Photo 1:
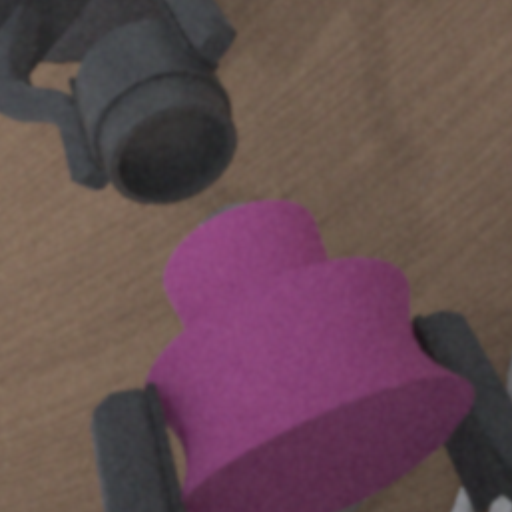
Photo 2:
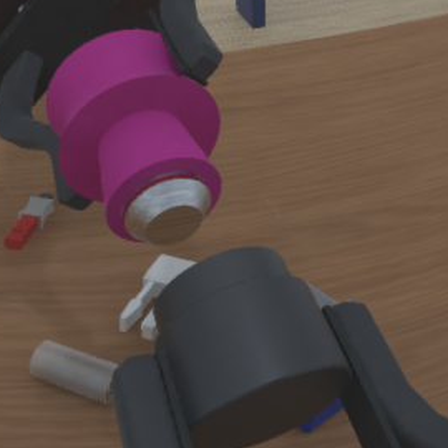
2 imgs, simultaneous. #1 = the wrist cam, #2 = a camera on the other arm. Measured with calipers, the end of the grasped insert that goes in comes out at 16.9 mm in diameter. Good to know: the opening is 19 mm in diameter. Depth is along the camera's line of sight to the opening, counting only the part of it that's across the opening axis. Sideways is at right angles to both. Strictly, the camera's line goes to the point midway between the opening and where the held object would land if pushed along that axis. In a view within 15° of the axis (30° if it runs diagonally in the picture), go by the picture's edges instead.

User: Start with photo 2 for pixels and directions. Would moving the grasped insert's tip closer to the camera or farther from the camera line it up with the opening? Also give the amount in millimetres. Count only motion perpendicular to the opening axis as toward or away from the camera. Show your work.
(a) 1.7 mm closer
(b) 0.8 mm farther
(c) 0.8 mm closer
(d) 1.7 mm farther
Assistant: Photo 2: leading end at [174, 226], opening at [219, 290]
Photo 1: leading end at [229, 229], opening at [174, 157]
Let g be the gap along the axis, d the offset away from photo 2's camera, and s the offset to the right in photo 2
s ≈ -3.1 mm
In photo 2 it looks 14.6 mm out along the axis: 0.86 g - 0.51 d - 0.01 s = 14.6
In photo 1 it looks 13.4 mm out along the axis: 0.7 g + 0.71 d + 0.11 s = 13.4
Solving: g = 17.9 mm, d = 1.7 mm
Answer: a

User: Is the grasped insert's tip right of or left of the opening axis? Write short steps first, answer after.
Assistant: Leading end at [174, 226], opening at [219, 290]
Gap along the axis ≈ 17.9 mm
Pushed straight in, it lands at [203, 303]
Its miss has a component of 19.3 px left
Scale that way ≈ 6.31 px/mm
Offset = 19.3 / 6.31 = 3.1 mm
Answer: left

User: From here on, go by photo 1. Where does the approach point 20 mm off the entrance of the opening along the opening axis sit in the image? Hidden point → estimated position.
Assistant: [210, 243]

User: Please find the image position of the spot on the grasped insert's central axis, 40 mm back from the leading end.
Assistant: [325, 462]

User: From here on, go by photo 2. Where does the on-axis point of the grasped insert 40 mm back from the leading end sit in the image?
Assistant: [122, 99]

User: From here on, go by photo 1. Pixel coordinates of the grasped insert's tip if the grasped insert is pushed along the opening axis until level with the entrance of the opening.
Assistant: [195, 154]
